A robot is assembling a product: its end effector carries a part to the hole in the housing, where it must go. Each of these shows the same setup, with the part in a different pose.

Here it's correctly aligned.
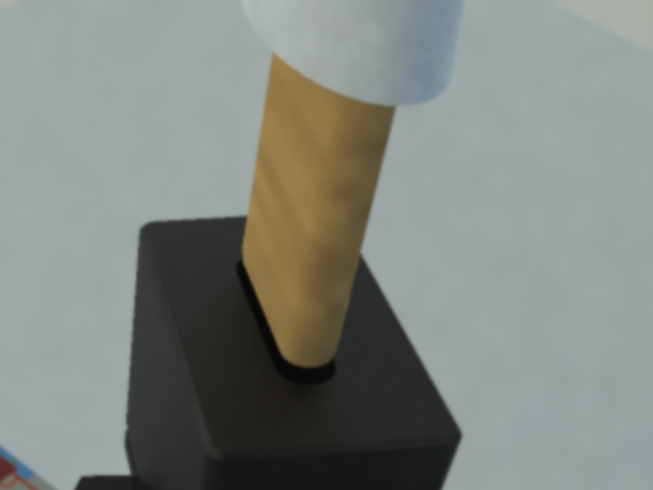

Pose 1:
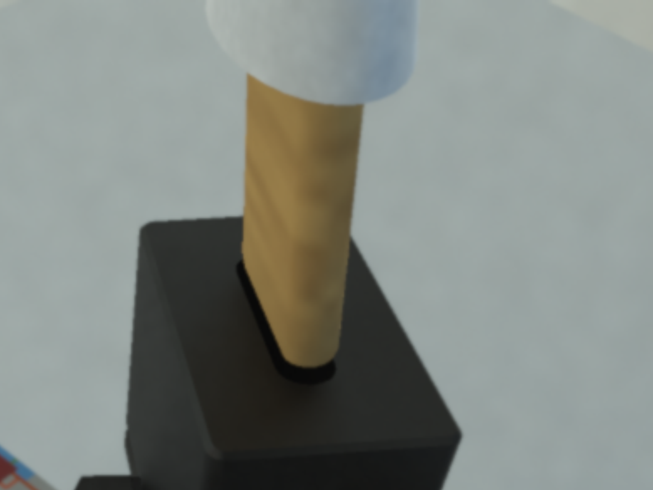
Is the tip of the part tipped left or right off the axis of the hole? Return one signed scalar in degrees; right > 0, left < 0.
6
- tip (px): [287, 304]

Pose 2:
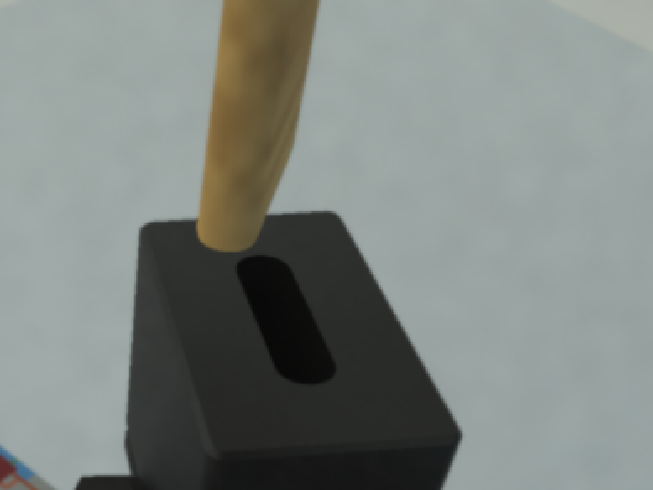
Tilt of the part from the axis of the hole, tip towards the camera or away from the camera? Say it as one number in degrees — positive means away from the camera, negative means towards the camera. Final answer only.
0
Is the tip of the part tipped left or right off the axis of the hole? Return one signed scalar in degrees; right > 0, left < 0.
0
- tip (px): [246, 192]

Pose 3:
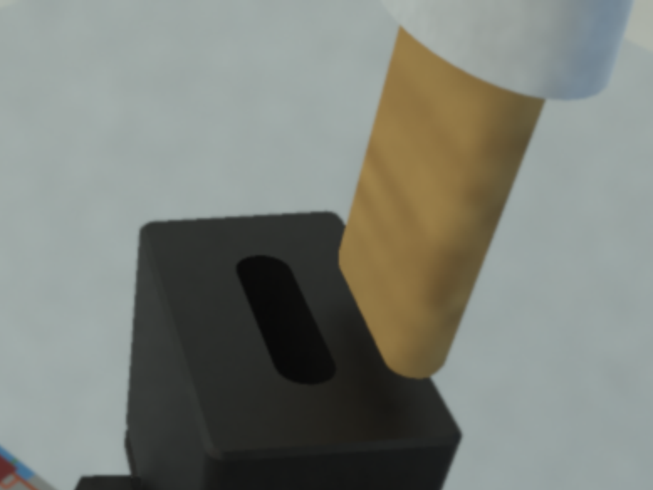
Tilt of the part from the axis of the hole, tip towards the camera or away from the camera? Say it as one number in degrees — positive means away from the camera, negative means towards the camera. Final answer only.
-1
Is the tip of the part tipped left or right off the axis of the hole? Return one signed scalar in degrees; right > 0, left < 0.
-2
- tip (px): [386, 311]
